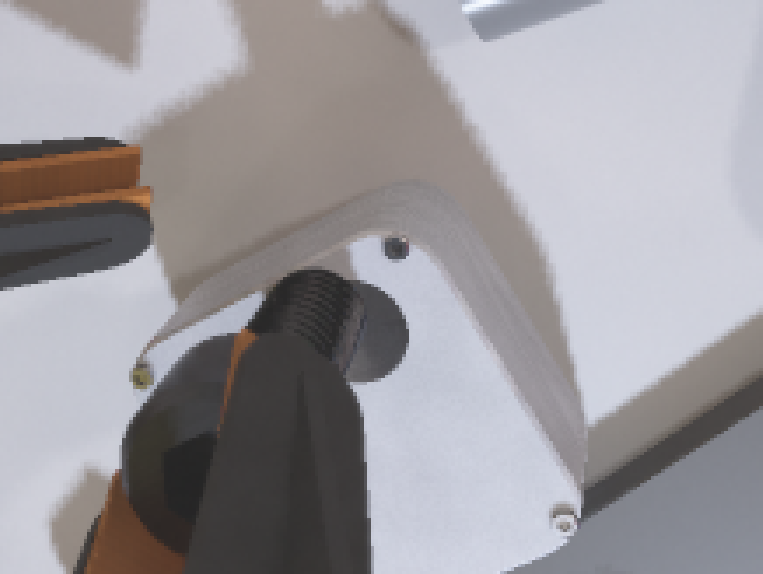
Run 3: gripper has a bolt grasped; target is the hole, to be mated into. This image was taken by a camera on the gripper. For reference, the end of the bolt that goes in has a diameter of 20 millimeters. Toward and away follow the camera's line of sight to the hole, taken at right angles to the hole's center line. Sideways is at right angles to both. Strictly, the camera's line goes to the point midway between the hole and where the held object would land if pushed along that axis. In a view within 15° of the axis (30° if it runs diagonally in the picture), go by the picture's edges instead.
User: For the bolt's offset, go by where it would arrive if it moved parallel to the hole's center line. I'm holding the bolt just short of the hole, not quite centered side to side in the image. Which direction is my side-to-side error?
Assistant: Leftward.
